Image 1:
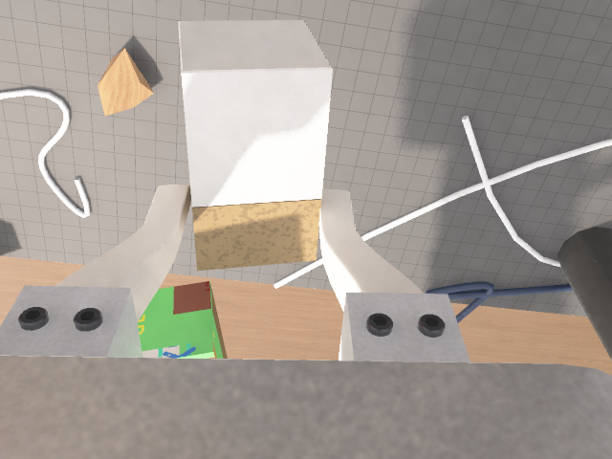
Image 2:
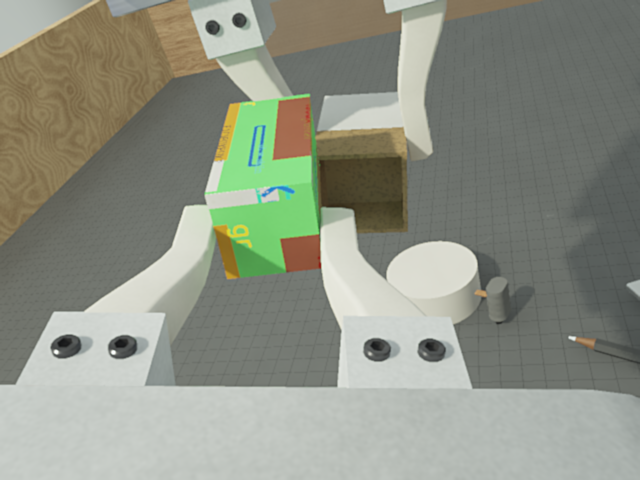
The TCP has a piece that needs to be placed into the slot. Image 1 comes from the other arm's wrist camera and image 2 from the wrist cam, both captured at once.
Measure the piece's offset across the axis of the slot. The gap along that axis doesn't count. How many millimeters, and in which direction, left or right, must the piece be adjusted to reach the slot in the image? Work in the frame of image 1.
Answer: 22.5 mm, right

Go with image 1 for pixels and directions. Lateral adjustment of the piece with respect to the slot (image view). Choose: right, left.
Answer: Right

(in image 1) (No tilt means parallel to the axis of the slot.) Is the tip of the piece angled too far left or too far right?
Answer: Too far left

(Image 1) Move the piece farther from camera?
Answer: Yes

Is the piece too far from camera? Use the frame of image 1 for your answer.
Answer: No
